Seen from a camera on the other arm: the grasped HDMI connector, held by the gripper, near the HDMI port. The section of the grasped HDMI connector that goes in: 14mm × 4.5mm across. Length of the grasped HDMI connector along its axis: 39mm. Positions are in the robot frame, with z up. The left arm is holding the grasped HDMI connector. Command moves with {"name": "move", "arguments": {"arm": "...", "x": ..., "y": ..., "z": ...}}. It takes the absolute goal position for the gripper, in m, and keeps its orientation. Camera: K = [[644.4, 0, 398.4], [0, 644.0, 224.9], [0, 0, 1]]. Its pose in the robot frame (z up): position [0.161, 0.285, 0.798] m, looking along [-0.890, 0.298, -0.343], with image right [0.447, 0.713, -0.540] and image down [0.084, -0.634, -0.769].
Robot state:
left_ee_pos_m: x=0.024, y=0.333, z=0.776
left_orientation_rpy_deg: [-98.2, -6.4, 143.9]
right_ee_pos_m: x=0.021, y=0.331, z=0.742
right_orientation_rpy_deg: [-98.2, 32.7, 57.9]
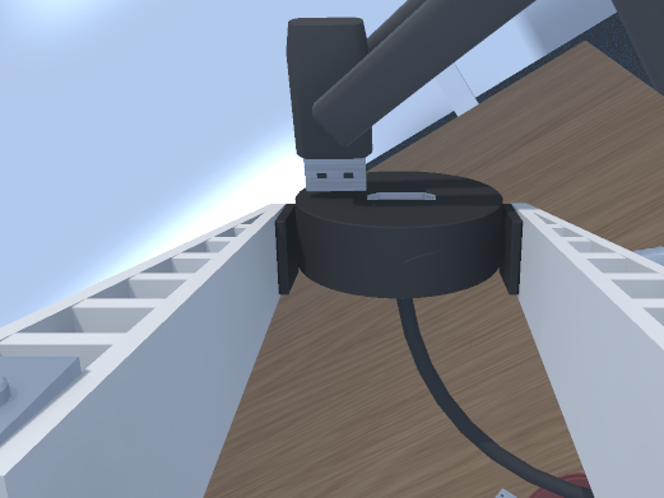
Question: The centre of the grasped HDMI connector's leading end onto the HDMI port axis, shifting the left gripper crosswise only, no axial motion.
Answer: {"name": "move", "arguments": {"arm": "left", "x": 0.031, "y": 0.344, "z": 0.768}}
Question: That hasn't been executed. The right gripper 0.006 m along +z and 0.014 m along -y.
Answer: {"name": "move", "arguments": {"arm": "right", "x": 0.021, "y": 0.317, "z": 0.748}}
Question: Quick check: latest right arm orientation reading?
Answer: [-98.2, 32.7, 57.9]
